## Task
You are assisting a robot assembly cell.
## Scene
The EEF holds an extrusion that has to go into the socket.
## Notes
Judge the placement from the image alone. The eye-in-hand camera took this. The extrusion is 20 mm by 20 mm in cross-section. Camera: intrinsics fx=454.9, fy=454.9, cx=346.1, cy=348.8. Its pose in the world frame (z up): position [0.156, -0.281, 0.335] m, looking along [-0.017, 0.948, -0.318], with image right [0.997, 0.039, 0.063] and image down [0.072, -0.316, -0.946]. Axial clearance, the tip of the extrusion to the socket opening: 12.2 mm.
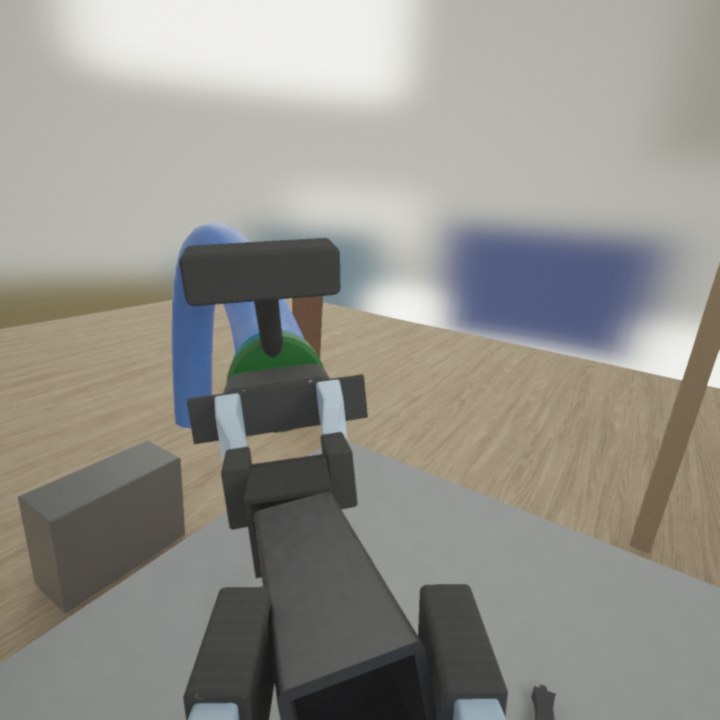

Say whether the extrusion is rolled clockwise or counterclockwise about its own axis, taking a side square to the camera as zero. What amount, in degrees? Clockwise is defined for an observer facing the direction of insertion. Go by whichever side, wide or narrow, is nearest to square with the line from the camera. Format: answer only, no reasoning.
Clockwise, 7 degrees

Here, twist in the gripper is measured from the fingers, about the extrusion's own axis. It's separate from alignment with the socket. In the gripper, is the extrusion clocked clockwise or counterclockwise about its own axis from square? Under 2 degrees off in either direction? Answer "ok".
Counterclockwise

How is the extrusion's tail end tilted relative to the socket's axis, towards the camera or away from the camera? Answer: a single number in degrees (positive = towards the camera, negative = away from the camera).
6

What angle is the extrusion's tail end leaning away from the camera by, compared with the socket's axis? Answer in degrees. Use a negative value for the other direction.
-6

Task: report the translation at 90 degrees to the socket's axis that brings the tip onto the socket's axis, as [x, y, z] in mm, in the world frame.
[-1.4, -1.2, -5.8]

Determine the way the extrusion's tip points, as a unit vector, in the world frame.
[-0.27, 0.92, -0.28]

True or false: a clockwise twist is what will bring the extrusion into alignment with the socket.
True

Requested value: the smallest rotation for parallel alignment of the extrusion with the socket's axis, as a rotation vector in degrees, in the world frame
[7, 0, -7]

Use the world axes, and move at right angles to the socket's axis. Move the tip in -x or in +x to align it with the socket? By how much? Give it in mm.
-x, 1.4 mm

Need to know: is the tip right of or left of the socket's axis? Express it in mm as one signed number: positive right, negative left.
1.9

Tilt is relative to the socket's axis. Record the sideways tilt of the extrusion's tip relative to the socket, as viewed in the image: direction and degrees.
Left, 7°

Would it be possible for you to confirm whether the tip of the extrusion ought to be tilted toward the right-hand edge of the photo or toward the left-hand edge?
It ought to be tilted toward the right-hand edge.

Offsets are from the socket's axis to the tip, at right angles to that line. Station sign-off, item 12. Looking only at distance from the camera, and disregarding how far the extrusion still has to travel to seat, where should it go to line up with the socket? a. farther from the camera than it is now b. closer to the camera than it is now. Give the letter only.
a
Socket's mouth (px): (293,533)
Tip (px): (300,538)
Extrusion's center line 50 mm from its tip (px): (351,694)
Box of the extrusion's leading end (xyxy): [253, 490, 345, 588]
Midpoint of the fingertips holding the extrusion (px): (345,633)
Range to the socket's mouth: 13.8 cm
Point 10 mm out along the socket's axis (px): (293,555)
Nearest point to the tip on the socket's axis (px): (293,560)
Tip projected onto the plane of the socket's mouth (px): (299,513)
